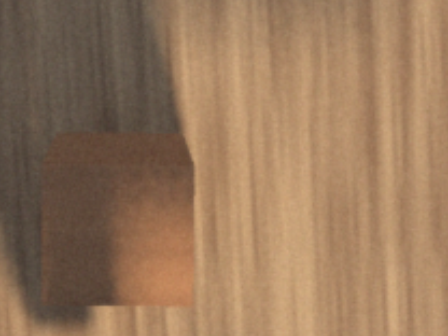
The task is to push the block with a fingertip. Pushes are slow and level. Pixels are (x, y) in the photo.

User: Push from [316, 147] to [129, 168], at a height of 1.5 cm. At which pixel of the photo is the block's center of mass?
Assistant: [118, 211]

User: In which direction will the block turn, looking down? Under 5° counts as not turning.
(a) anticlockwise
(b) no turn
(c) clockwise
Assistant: a
